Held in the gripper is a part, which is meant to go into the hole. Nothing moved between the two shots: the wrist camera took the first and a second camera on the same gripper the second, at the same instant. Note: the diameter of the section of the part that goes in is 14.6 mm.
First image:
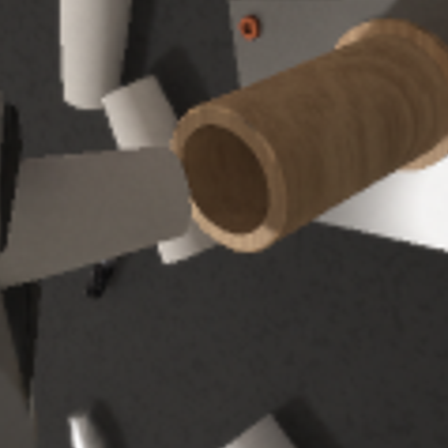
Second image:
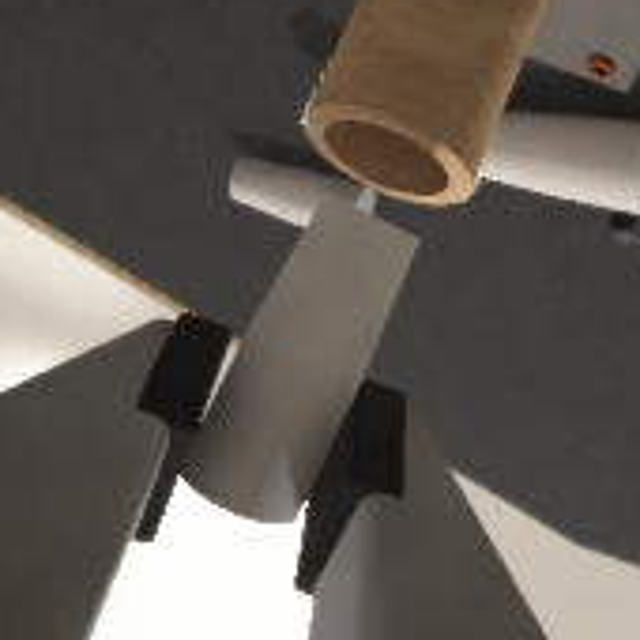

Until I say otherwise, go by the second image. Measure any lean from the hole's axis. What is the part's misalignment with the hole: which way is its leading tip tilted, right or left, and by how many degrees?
Right, 3 degrees
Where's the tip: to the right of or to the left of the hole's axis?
Right
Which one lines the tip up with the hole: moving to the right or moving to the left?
Left
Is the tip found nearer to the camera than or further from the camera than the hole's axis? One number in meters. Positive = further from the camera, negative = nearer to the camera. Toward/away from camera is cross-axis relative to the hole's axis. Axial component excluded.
0.004
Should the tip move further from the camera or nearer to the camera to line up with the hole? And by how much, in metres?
Nearer, 0.004 m
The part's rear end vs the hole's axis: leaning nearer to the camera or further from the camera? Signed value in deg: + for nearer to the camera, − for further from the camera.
-20
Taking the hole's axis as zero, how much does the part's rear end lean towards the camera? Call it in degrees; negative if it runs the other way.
-20
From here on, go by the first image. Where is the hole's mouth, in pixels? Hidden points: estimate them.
(223, 180)
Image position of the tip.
(170, 191)
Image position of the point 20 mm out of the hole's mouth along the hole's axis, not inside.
(103, 239)
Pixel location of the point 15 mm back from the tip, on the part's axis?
(59, 213)
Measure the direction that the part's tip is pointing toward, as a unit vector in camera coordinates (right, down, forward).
[0.94, -0.16, 0.31]
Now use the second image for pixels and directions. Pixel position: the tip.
(373, 216)
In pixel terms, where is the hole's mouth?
(386, 160)
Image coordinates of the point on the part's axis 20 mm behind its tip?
(298, 370)
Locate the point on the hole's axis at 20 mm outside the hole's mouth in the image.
(316, 322)
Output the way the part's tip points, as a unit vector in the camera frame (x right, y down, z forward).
[0.45, -0.89, -0.11]
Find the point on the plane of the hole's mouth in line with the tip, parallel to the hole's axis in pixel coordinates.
(389, 178)
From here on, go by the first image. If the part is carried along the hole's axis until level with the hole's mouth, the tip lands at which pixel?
(198, 177)
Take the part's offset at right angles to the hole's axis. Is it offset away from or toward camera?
Away
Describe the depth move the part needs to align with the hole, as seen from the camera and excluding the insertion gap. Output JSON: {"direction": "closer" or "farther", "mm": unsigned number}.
{"direction": "closer", "mm": 4}
